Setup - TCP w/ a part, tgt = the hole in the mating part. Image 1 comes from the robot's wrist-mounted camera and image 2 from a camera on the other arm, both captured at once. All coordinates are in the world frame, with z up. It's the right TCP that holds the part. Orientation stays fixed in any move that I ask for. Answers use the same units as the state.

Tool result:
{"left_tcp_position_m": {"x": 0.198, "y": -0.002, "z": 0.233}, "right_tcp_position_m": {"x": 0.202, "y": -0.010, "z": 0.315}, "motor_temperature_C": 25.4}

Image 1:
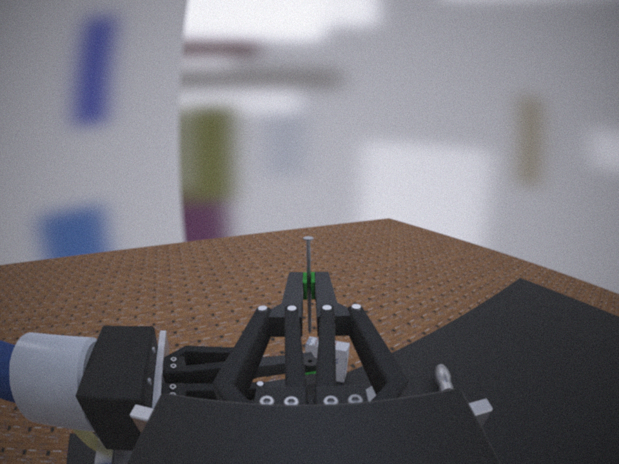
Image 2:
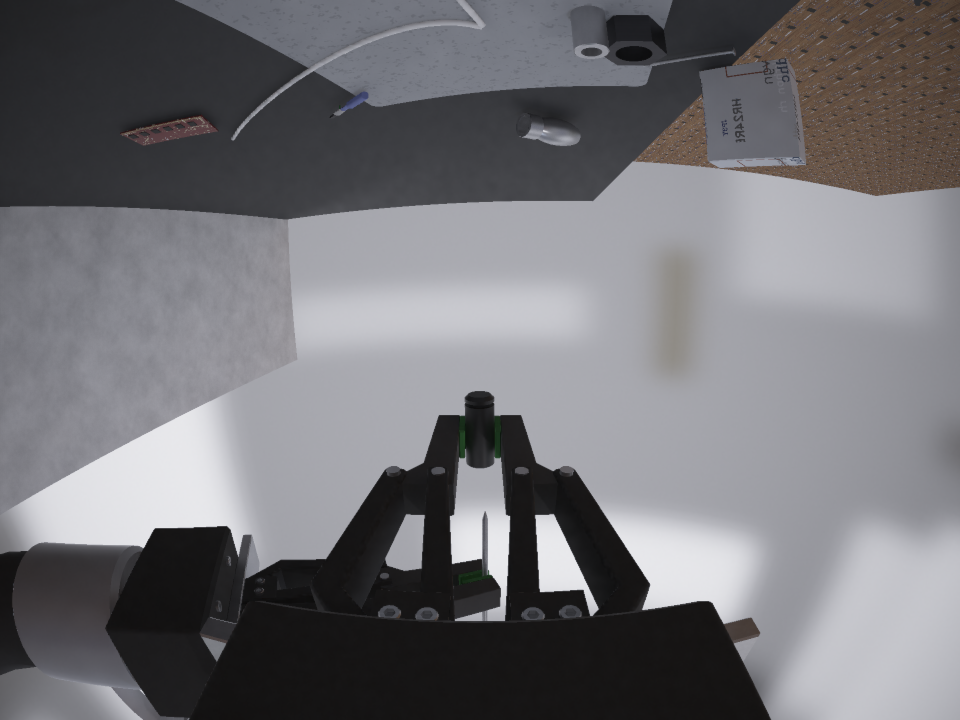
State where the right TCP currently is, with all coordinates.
{"x": 0.202, "y": -0.010, "z": 0.315}
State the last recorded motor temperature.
25.4 C
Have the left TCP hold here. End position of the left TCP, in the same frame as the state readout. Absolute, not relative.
{"x": 0.198, "y": -0.002, "z": 0.233}
